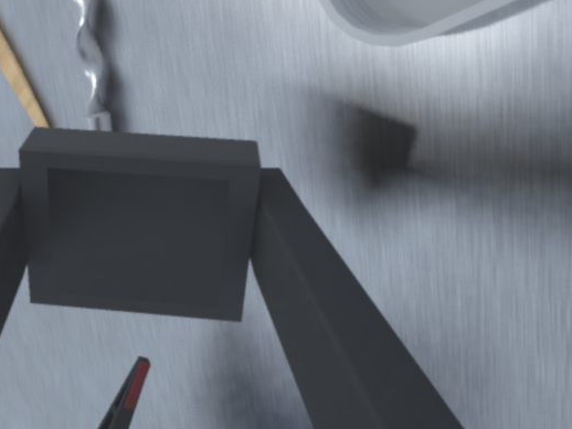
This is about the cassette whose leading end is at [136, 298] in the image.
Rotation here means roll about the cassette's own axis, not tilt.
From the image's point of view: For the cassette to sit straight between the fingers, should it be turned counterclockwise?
Yes
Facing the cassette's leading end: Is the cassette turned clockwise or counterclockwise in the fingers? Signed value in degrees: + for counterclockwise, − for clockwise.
6
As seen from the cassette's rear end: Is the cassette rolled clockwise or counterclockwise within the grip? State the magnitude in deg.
Clockwise, 6°
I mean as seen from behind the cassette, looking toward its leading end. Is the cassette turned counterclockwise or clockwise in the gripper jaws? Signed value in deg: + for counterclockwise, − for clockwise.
-6
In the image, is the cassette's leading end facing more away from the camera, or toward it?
Away
